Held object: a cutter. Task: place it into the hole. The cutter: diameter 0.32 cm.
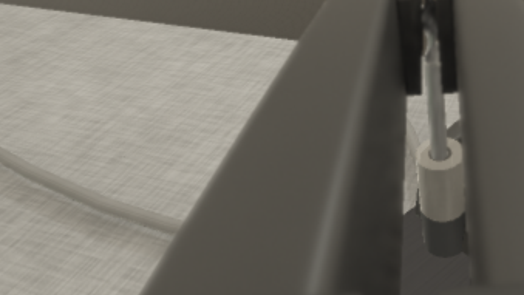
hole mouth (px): x=439, y=153
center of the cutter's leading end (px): x=439, y=155
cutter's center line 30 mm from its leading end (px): x=430, y=22
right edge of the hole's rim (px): x=451, y=152
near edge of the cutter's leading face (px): x=440, y=161
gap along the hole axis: 3 mm
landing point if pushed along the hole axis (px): x=440, y=166
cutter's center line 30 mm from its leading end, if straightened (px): x=429, y=15

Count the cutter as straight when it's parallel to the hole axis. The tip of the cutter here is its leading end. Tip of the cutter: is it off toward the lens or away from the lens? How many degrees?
Away from the lens, 4°

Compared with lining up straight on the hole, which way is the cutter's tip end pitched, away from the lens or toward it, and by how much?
Away from the lens, 4°

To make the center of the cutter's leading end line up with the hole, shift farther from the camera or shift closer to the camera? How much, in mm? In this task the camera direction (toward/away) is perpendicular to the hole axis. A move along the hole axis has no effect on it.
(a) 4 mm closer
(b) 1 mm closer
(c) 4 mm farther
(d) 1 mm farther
c
